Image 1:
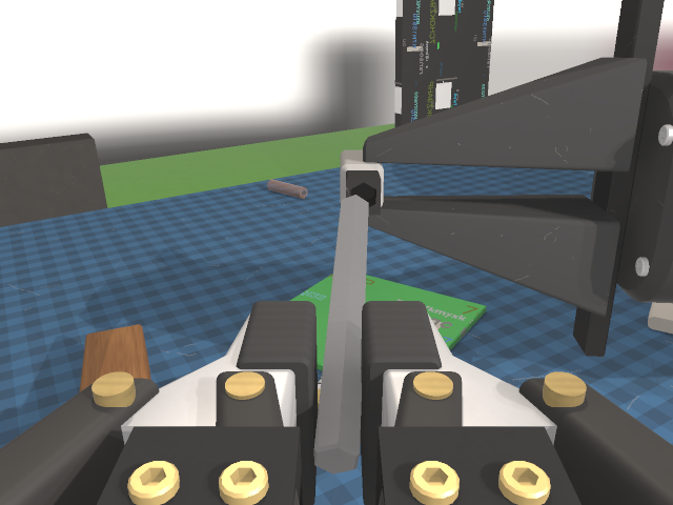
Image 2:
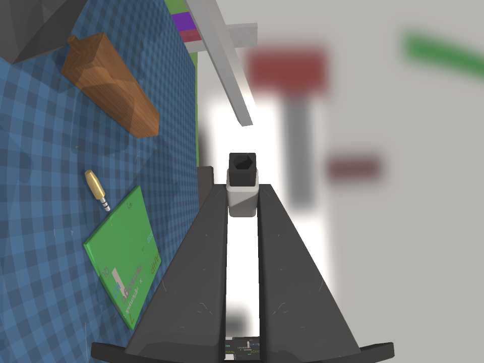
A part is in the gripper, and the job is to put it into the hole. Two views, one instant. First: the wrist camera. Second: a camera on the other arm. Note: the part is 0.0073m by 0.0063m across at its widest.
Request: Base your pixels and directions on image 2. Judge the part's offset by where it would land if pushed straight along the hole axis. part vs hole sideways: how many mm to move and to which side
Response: 2.0 mm, left

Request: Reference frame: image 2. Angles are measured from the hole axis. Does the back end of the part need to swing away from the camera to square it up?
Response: No

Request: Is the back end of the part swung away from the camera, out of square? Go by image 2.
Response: Yes

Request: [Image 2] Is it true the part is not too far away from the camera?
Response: No

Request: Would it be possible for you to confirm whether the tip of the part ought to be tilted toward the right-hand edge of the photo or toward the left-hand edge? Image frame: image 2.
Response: It ought to be tilted toward the left-hand edge.

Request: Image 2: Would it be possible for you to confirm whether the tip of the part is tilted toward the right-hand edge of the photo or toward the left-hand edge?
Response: It is tilted toward the right-hand edge.

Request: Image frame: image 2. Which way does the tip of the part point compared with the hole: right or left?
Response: Right

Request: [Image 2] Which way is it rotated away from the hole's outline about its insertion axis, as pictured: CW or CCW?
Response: CW

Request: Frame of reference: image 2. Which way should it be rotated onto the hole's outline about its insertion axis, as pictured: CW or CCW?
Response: CCW
